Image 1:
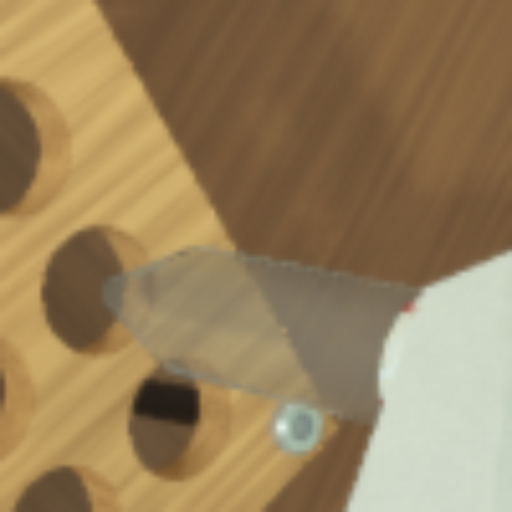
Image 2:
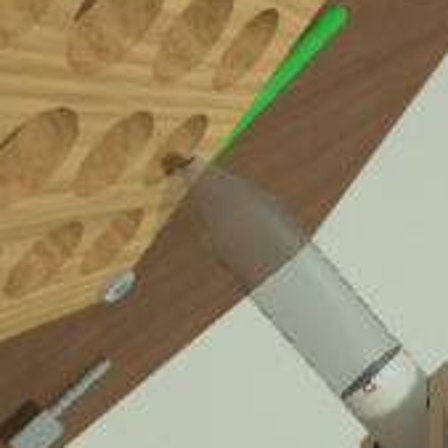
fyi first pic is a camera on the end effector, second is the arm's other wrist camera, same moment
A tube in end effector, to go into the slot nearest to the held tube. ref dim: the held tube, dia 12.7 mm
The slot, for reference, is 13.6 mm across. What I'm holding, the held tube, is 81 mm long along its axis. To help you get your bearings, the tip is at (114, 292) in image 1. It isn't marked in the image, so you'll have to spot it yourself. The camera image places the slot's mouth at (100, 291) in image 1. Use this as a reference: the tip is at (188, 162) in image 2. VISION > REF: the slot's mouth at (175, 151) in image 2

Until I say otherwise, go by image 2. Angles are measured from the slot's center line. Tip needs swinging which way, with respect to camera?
Away from the camera.
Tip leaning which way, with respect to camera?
Toward the camera.
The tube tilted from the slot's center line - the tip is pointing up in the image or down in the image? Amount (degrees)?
Up, 7.4 degrees
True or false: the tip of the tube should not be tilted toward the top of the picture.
True
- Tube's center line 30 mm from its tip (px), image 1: (336, 343)
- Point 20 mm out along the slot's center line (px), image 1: (221, 304)
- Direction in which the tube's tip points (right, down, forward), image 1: [-0.82, -0.16, 0.56]
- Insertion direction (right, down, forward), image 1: [-0.75, -0.07, 0.66]
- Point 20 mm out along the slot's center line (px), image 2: (280, 245)
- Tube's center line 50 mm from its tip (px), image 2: (409, 417)
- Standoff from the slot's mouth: 2.3 mm
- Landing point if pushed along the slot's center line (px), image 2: (175, 151)
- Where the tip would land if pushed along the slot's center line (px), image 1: (101, 290)
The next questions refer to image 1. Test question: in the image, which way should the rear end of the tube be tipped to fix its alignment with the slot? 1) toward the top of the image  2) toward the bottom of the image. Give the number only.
1
